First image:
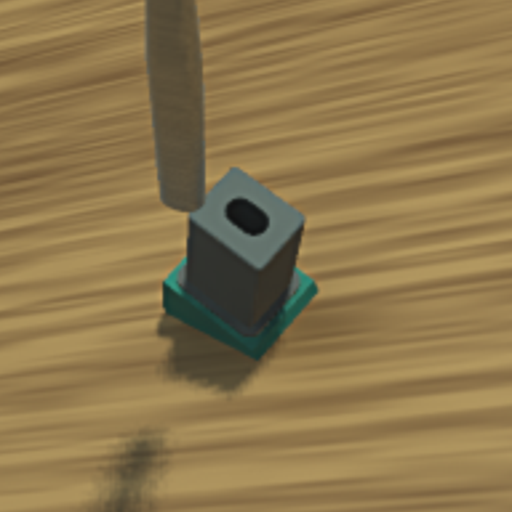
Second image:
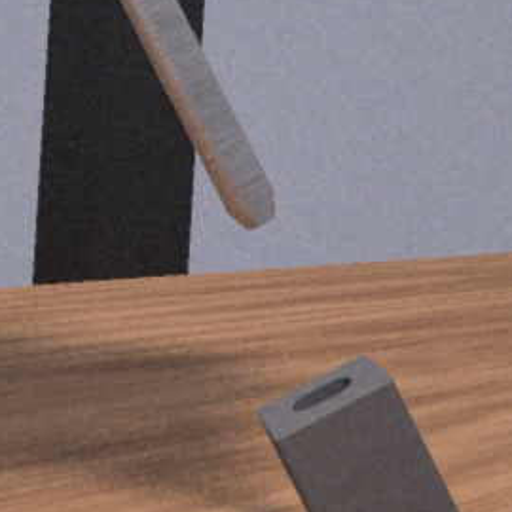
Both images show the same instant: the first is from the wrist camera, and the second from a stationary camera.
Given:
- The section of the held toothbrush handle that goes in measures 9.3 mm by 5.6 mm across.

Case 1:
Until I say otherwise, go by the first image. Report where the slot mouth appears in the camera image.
(246, 216)
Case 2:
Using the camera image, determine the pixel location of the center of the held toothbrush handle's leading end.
(183, 204)
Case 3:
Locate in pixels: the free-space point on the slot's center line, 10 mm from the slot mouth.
(249, 197)
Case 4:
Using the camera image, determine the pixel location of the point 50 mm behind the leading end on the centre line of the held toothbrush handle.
(176, 91)
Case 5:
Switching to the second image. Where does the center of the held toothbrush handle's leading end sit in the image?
(261, 223)
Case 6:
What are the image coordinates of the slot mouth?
(321, 394)
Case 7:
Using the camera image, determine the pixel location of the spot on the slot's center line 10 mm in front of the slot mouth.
(293, 338)
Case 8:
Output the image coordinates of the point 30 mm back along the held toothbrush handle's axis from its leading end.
(182, 67)
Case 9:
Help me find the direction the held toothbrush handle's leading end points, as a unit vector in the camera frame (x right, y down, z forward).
[0.45, 0.89, -0.05]
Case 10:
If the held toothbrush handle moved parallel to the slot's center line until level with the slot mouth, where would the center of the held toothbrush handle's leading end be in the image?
(327, 355)
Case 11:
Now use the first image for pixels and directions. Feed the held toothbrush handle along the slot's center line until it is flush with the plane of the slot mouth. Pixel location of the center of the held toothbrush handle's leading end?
(181, 253)
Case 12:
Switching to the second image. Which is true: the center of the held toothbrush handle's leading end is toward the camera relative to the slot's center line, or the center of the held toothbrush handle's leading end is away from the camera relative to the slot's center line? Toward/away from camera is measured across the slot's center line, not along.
away
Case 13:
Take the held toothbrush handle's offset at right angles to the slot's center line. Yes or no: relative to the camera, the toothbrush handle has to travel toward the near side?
Yes
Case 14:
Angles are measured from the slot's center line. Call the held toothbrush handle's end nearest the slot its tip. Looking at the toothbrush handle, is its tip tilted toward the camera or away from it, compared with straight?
toward
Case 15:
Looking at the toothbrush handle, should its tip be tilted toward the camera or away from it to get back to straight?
away
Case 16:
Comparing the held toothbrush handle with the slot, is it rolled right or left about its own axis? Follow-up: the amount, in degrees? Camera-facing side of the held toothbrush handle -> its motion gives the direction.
right, 26.6°
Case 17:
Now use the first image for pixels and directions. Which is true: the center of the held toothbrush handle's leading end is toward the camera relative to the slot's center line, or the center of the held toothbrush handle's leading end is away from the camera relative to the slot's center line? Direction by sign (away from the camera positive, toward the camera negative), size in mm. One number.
-10.3
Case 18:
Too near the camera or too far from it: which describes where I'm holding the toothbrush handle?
Too near the camera.
